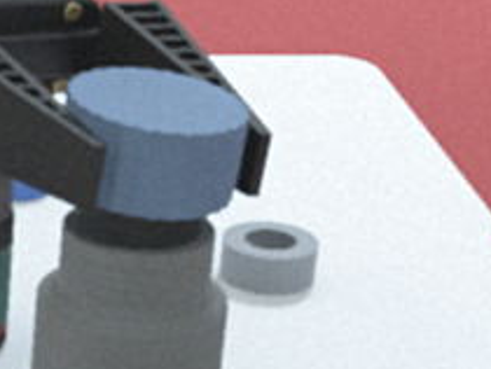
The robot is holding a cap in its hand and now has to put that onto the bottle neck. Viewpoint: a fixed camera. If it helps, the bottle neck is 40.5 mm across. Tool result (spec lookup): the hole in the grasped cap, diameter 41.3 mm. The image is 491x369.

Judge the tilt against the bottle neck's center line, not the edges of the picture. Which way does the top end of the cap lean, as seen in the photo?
Right
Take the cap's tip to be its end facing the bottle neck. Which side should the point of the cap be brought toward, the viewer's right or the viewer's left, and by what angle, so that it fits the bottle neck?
The viewer's right, 5°
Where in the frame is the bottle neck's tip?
(138, 224)
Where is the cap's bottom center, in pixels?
(142, 183)
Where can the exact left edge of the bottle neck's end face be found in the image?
(65, 219)
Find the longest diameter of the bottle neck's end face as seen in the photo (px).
149 px
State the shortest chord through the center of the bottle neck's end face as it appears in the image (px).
57 px
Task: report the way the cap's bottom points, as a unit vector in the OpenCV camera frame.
[-0.10, 0.87, 0.49]
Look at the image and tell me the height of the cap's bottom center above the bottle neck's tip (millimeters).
11.5 mm
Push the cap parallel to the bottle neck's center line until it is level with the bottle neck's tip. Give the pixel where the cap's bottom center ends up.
(138, 224)
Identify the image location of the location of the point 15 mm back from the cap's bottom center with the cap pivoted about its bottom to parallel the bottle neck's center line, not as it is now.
(147, 129)
